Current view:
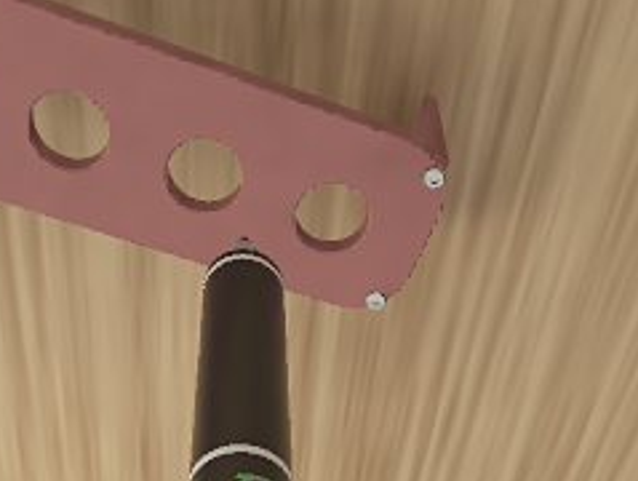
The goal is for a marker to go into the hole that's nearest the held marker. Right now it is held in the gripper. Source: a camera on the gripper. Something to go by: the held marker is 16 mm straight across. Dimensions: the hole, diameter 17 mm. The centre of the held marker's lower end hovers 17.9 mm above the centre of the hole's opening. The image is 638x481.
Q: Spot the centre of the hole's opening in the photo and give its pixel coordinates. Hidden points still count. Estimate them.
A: (204, 177)
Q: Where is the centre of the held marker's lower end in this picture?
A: (244, 239)
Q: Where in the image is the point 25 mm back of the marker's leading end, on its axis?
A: (243, 294)
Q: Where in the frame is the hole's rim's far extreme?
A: (202, 212)
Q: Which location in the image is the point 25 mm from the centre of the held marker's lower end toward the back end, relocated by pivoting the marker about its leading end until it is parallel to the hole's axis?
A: (240, 306)
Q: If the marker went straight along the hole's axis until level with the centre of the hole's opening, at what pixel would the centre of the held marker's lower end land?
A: (247, 197)
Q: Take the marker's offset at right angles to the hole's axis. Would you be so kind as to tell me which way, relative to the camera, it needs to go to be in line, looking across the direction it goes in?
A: Toward the camera
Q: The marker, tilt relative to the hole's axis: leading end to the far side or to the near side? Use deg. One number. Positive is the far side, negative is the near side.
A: 6
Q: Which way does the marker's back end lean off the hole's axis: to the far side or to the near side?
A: Near side
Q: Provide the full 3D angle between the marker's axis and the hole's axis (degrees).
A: 6 degrees
